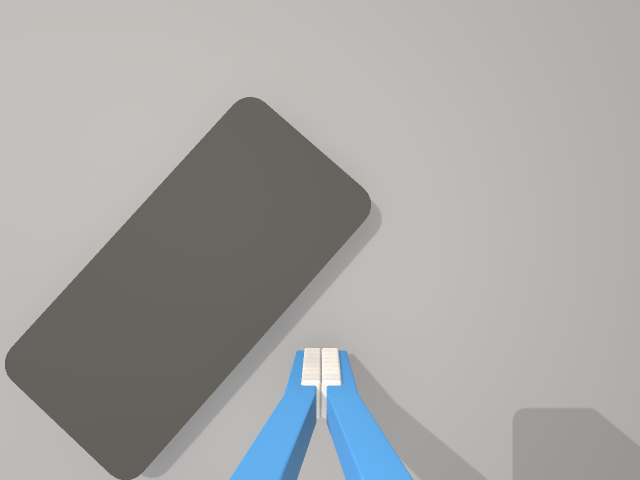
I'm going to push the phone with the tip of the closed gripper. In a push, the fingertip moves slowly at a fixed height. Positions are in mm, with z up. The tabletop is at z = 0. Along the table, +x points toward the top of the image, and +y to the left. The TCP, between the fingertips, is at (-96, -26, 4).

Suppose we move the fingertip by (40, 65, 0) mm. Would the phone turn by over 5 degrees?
No
